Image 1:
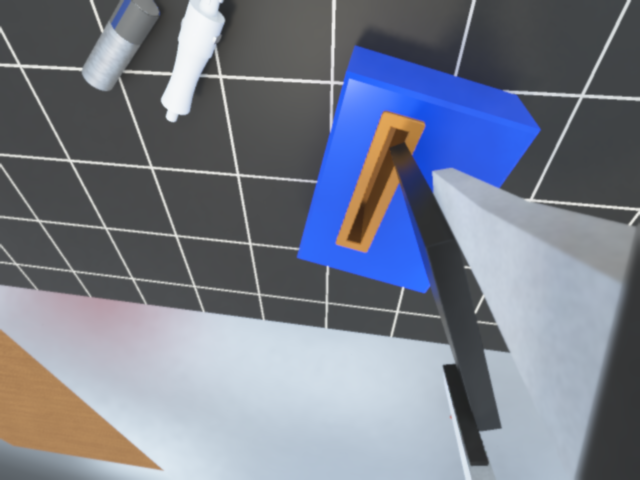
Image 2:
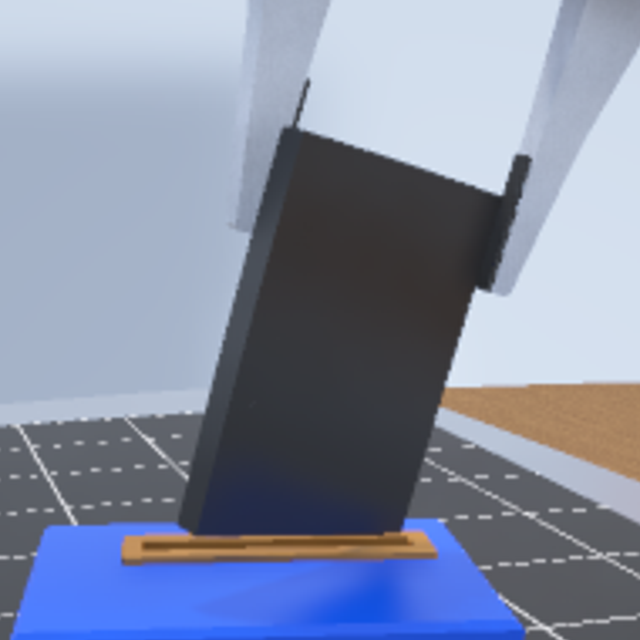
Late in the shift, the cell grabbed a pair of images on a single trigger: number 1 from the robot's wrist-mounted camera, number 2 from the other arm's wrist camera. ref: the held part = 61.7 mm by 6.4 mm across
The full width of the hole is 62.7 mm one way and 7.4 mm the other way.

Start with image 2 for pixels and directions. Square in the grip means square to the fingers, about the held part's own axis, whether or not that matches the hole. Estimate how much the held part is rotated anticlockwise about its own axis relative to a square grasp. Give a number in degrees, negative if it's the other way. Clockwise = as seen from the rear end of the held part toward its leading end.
+9.7
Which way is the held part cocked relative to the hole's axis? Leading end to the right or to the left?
left
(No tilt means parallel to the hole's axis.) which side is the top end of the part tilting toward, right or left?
right
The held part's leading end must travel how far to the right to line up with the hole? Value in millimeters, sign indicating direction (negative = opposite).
-4.2
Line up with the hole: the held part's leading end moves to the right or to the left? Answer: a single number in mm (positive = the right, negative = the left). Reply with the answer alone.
-4.2
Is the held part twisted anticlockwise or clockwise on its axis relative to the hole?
anticlockwise
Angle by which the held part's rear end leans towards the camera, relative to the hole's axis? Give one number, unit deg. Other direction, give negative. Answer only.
-0.4
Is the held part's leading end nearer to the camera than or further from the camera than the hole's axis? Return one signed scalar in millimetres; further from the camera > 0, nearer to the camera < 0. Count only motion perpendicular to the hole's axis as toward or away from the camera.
-18.5
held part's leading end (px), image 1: (416, 212)
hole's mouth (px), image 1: (373, 193)
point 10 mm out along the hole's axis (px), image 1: (372, 206)
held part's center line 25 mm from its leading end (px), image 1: (426, 239)
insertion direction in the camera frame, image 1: [0.16, -0.67, 0.72]
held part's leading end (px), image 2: (296, 530)
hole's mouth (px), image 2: (278, 542)
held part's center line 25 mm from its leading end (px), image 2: (327, 420)
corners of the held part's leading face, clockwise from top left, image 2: (176, 525), (381, 524), (400, 534), (195, 537)
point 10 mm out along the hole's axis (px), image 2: (278, 500)
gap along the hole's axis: 8.4 mm
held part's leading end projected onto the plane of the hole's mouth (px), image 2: (296, 567)
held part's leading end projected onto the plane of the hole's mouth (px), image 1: (415, 201)
